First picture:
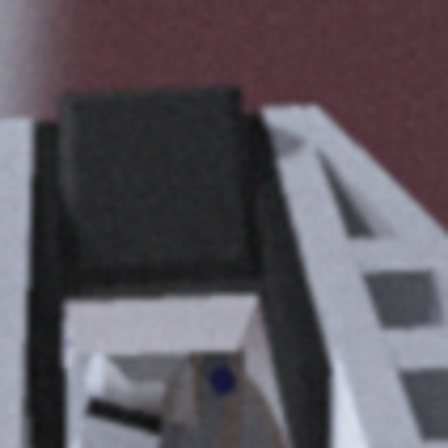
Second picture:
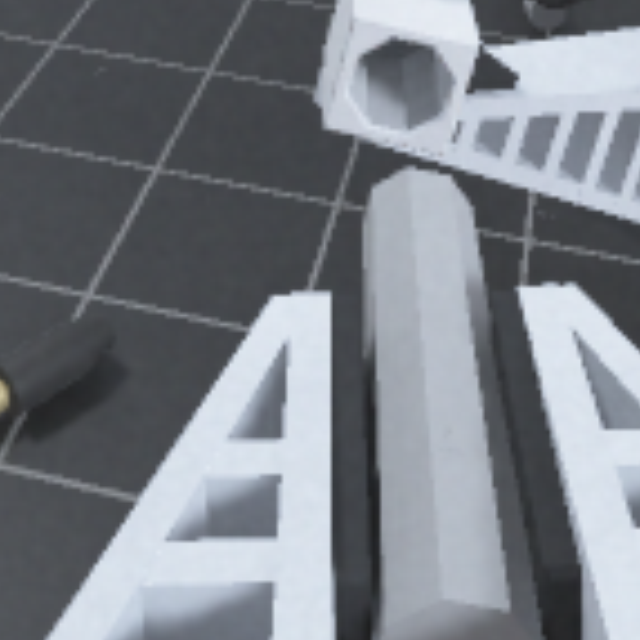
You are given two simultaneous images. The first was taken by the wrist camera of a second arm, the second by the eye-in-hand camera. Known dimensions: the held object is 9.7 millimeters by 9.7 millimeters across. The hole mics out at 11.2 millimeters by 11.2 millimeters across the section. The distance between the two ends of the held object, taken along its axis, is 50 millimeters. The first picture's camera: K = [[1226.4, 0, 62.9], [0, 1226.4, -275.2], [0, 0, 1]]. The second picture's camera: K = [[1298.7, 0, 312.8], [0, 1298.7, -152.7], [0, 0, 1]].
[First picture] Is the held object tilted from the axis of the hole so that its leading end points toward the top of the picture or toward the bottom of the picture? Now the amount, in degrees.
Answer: down, 1°
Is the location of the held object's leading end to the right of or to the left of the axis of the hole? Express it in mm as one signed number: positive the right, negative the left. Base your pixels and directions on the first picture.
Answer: 0.2
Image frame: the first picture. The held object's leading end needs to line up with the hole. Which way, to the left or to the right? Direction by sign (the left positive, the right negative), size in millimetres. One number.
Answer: 0.2
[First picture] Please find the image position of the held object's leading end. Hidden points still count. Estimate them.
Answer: [145, 332]
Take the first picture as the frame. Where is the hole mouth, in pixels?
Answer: [148, 266]
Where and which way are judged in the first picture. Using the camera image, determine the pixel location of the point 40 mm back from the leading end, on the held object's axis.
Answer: [138, 390]
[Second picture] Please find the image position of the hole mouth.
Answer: [400, 87]
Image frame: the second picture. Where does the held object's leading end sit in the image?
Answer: [417, 216]
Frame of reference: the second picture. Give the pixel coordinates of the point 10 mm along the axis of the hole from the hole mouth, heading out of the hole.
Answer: [404, 128]
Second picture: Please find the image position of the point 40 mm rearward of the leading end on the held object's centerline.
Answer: [445, 541]
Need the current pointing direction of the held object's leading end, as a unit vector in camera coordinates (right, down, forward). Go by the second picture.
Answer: [0.03, -0.26, 0.97]
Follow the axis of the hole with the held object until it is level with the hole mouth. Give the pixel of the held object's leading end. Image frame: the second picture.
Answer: [404, 90]
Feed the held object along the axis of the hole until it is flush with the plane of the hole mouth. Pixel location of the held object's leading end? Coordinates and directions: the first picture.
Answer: [151, 272]
